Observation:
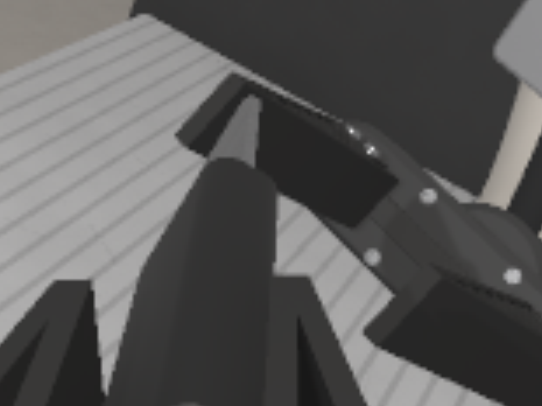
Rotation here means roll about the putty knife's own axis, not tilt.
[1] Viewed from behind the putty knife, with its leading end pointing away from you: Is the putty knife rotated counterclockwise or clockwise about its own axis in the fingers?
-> clockwise
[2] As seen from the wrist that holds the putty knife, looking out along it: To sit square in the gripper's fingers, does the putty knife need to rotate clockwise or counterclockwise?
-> counterclockwise
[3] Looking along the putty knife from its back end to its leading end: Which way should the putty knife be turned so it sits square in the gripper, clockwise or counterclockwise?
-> counterclockwise
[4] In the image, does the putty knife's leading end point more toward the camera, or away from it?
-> away
